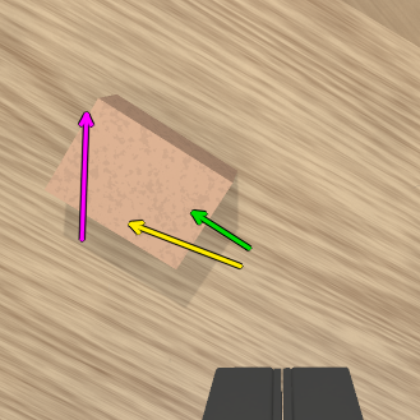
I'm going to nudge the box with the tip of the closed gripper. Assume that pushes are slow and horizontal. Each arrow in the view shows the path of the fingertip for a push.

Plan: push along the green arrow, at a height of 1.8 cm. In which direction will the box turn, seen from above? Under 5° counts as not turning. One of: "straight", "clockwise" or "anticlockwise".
straight
